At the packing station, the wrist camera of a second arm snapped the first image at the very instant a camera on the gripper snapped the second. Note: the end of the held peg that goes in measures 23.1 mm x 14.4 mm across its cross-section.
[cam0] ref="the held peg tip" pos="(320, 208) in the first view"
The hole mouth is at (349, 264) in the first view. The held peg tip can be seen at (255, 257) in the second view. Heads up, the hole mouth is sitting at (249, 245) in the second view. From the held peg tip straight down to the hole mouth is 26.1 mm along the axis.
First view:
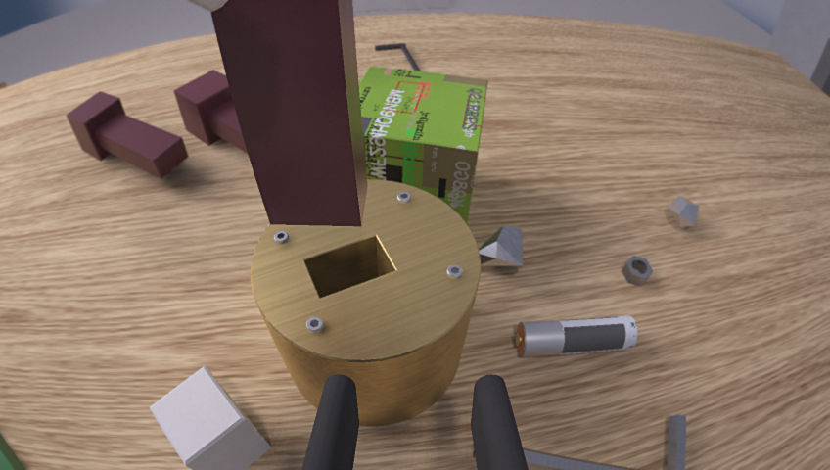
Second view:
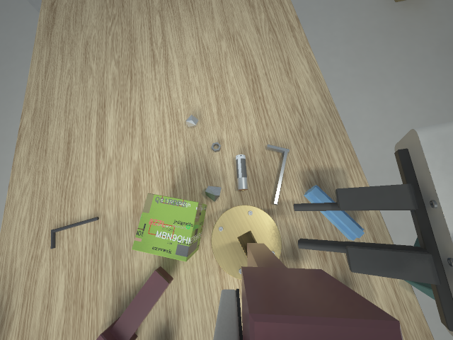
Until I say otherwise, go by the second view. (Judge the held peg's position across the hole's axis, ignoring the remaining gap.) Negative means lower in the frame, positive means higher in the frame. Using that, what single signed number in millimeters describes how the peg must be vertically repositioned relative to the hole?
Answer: +5.0 mm
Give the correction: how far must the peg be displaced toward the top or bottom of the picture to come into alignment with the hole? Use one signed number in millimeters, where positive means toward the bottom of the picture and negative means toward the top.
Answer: -5.0 mm
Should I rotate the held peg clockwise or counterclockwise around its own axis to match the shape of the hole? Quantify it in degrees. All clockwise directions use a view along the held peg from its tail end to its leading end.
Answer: 28° counterclockwise
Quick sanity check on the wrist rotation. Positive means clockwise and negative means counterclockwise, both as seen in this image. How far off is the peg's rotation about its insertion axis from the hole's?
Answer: 28°
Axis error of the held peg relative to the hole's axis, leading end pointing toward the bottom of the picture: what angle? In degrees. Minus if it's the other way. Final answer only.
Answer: -1
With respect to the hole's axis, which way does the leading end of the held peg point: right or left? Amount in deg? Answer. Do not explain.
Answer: 1° left
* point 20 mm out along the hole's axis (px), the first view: (343, 218)
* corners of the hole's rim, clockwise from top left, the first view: (304, 259), (375, 235), (395, 269), (319, 297)
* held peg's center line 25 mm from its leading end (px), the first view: (304, 127)
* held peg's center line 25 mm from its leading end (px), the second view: (260, 267)
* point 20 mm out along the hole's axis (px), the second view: (251, 249)
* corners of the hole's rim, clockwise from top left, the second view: (237, 237), (250, 230), (262, 253), (249, 260)
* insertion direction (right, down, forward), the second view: [0.07, 0.26, 0.96]
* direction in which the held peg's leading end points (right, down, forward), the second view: [0.06, 0.24, 0.97]
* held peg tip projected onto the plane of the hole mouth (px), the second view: (252, 250)
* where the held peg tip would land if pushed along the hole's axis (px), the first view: (331, 270)
